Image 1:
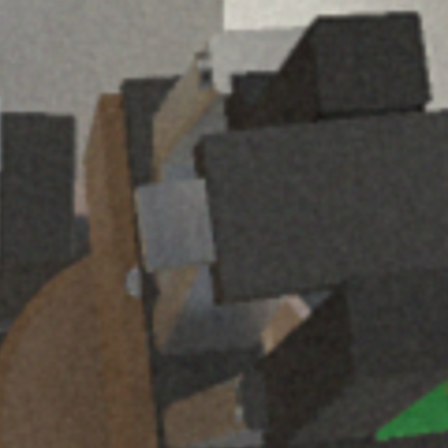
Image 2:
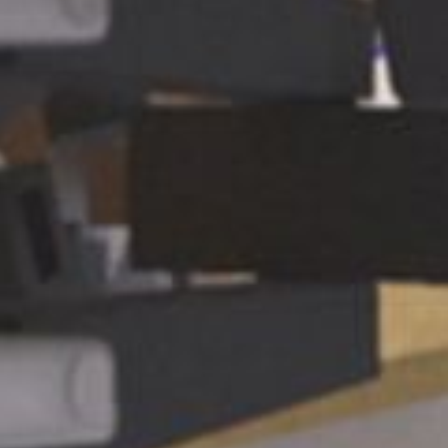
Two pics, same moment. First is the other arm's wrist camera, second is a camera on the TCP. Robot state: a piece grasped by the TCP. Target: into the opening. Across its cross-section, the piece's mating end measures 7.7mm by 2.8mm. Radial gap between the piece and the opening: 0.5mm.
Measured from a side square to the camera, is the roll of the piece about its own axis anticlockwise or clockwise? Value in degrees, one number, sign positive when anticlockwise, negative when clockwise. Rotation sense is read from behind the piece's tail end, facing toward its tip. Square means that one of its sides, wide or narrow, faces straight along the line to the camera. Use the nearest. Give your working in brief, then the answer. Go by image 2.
Across its tip, its midline runs from (92, 143) to (93, 225)
Square to the camera, that would run from (94, 143) to (91, 225)
So it's rolled about 4° anticlockwise
Answer: 4
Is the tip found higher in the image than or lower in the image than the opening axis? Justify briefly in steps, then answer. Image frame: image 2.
Tip at (92, 184), opening at (40, 234)
Gap along the axis ≈ 6.5 mm
Pushed straight in, it lands at (42, 191)
Its miss has a component of 42.5 px toward the top of the picture
Scale that way ≈ 10.38 px/mm
Offset = 42.5 / 10.38 = 4.1 mm
Answer: higher
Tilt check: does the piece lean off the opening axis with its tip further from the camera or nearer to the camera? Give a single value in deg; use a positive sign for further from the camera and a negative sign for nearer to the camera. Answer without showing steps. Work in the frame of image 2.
-3
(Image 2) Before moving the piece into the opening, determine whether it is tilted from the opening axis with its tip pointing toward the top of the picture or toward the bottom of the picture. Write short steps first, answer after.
Tip at (92, 184)
30 mm back along its center line: (370, 191)
If it were straight, that would be at (358, 148)
The difference has a component of 44.0 px toward the bottom of the picture
At about 11.47 px/mm, that's 44.0 / 11.47 = 3.8 mm
Its tail end leans asin(3.8 / 30) = 7° that way, so its tip points toward the top of the picture
Answer: up
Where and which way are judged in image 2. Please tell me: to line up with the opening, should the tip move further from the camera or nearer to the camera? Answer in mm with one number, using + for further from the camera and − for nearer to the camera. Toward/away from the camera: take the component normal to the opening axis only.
-1.0
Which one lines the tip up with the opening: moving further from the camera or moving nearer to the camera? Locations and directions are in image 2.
nearer
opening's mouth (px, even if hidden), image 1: (70, 186)
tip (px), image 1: (141, 229)
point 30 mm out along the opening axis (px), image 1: (378, 194)
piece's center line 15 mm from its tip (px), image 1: (297, 211)
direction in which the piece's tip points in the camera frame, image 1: [-0.97, 0.12, -0.23]
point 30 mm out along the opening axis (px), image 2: (295, 204)
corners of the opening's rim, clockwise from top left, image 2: (17, 195), (42, 185), (63, 272), (39, 284)
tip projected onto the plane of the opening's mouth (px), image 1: (71, 228)
